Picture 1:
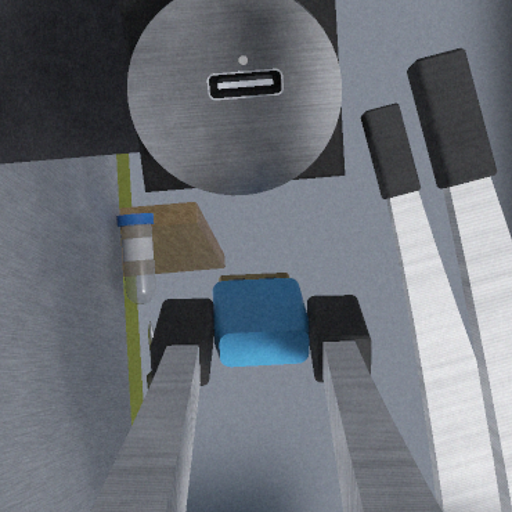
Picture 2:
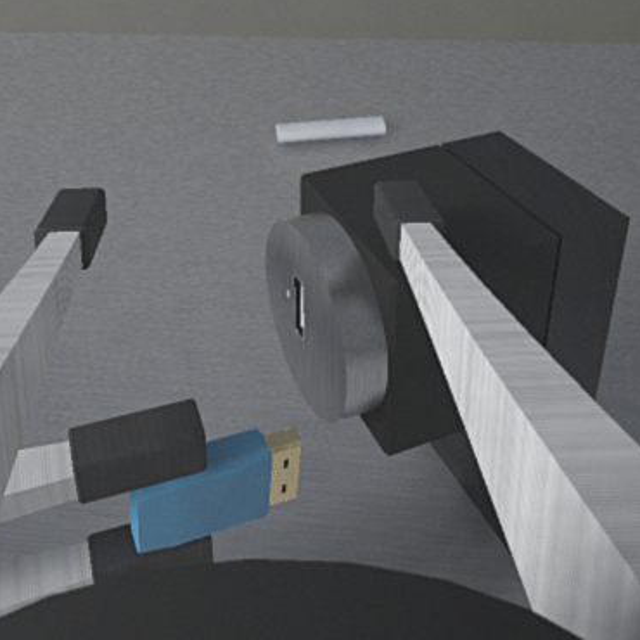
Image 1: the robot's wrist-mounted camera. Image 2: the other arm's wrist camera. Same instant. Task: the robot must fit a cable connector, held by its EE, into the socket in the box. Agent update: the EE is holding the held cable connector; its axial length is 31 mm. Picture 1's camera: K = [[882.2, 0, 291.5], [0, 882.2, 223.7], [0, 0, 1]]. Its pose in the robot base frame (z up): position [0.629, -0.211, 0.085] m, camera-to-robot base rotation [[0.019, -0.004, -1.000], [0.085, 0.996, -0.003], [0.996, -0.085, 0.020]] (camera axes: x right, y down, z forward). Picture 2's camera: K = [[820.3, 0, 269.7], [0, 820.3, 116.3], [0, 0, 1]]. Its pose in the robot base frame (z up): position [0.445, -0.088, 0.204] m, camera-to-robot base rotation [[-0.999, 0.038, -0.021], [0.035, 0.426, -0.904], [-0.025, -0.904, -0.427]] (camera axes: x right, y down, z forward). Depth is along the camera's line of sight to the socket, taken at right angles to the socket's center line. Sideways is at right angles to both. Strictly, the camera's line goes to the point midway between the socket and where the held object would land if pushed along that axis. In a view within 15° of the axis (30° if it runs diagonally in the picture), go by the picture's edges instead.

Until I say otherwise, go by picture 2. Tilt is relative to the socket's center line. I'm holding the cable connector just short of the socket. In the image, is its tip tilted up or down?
Down
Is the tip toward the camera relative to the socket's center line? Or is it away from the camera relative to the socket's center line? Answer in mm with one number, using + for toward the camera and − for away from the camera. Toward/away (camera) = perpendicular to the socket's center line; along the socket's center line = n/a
27
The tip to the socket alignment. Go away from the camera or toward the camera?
Away
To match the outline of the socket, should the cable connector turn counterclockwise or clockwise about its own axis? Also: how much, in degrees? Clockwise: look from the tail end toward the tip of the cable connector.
Counterclockwise, 3.9 deg
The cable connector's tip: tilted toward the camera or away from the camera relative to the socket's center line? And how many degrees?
Away, 2.4 deg
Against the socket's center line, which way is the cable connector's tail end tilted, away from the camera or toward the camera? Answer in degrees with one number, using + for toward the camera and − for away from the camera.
2.4
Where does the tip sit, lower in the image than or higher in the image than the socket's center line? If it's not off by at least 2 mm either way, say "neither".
Lower
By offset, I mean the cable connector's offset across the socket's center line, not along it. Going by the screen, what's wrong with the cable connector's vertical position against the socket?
It's low
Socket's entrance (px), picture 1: (245, 84)
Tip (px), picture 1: (254, 283)
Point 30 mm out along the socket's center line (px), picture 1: (245, 113)
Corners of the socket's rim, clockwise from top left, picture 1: (208, 75), (280, 69), (282, 93), (210, 98)
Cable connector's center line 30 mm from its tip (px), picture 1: (264, 346)
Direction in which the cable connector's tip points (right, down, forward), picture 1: [-0.10, -0.33, 0.94]
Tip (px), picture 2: (295, 462)
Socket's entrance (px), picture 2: (298, 307)
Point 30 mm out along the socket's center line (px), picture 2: (174, 341)
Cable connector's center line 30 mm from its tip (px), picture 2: (137, 509)
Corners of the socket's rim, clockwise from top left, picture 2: (294, 273), (303, 285), (303, 340), (295, 327)
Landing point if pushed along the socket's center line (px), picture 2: (379, 433)
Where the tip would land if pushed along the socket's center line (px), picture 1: (253, 253)
